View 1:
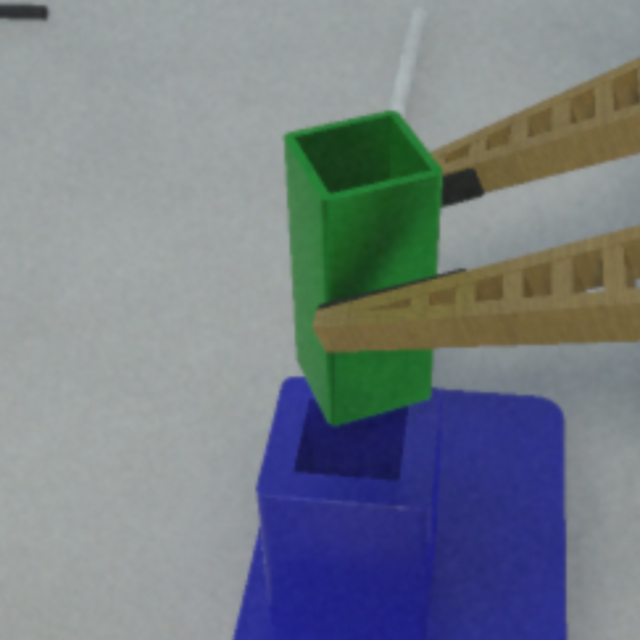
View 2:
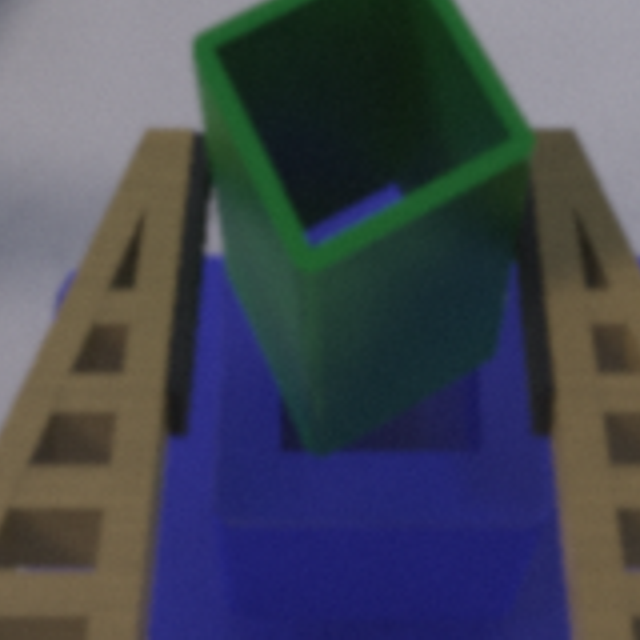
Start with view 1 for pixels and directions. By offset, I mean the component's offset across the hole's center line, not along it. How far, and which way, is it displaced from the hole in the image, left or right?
2.2 mm right
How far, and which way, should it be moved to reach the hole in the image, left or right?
2.2 mm left
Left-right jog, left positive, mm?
2.2 mm
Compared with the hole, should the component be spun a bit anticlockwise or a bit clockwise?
clockwise
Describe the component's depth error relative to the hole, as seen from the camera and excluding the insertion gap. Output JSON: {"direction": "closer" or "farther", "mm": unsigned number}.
{"direction": "closer", "mm": 2.8}
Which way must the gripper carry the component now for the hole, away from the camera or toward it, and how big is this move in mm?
Away from the camera, 2.8 mm.
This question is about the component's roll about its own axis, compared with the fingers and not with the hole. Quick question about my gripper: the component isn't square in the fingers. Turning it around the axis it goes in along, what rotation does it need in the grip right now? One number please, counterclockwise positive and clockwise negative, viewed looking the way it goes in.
-28°
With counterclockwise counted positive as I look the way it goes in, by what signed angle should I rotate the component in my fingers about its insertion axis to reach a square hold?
-28°
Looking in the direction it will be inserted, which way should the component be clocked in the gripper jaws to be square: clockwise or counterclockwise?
Clockwise
